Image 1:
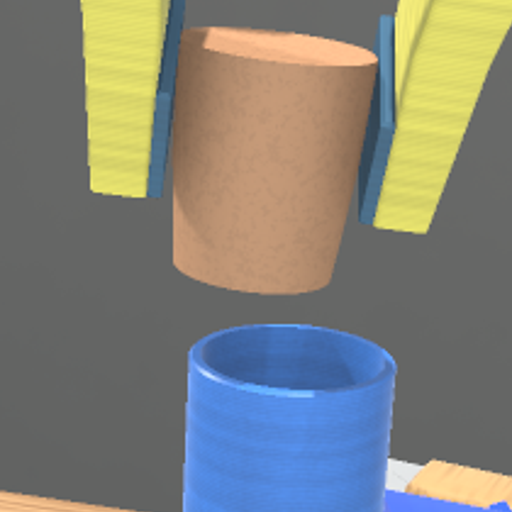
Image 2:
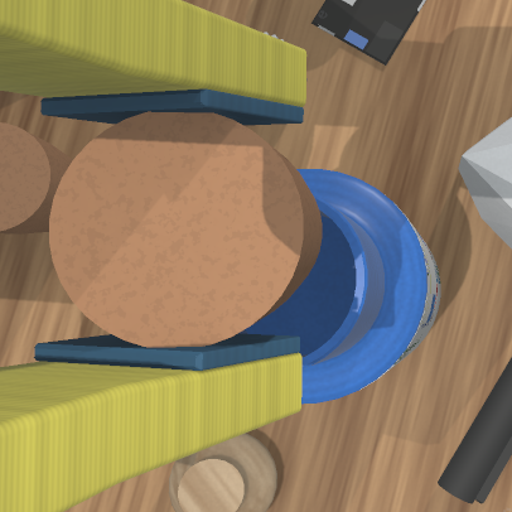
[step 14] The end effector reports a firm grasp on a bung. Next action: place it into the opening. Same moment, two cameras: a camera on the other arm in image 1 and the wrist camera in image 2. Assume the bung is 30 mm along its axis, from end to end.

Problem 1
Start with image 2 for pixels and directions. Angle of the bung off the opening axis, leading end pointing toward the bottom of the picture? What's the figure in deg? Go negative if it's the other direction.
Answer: -3

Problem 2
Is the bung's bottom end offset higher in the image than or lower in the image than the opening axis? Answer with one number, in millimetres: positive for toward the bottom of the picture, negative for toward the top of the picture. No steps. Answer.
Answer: -6.2

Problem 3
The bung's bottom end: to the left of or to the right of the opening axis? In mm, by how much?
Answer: Left, 1.3 mm
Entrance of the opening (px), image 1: (292, 356)
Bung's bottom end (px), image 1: (252, 268)
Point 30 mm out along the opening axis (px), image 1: (306, 140)
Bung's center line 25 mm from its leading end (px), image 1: (274, 81)
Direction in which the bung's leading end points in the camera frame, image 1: [-0.12, 0.93, 0.34]
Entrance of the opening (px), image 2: (269, 279)
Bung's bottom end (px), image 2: (242, 232)
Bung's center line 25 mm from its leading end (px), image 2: (190, 228)
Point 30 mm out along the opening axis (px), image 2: (217, 273)
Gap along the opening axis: 12.6 mm
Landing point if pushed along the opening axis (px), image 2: (262, 238)
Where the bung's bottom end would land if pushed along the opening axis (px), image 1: (247, 357)

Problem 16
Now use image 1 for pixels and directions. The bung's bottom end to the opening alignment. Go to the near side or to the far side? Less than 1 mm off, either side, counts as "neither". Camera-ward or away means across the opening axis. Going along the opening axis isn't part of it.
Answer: Far side
